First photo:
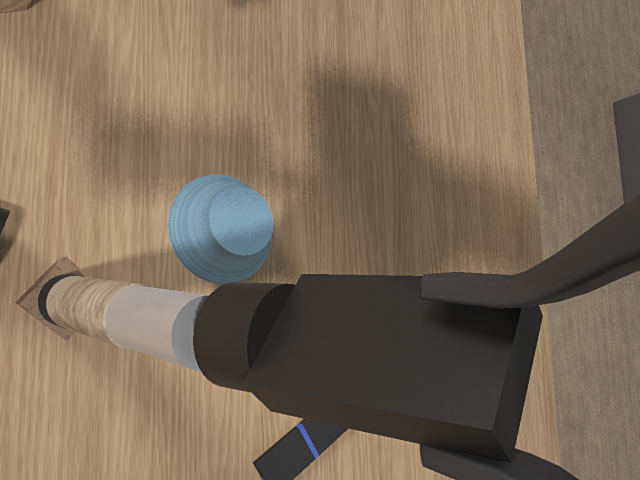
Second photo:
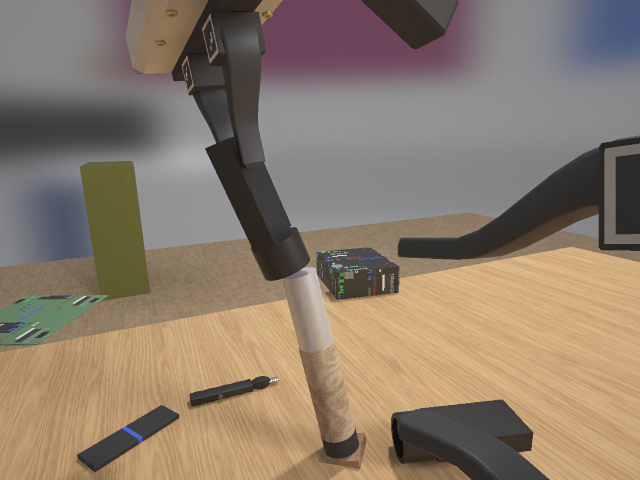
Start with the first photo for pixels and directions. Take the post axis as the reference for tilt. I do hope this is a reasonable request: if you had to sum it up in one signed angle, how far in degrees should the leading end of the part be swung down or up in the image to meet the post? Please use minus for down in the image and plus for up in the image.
+4°
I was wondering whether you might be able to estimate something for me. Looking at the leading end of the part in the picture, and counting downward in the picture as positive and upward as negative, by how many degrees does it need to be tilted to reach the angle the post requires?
-4°
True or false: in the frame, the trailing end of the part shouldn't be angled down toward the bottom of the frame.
False
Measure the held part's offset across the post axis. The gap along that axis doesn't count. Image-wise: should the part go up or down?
Down
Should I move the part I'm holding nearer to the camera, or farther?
I should move it nearer.
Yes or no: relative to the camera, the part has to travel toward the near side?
Yes
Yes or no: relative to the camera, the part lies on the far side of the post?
Yes
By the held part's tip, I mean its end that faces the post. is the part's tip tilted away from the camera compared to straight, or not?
no
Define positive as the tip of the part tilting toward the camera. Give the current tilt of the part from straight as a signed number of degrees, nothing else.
10
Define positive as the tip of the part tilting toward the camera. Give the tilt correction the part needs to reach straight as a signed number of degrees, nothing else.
-10
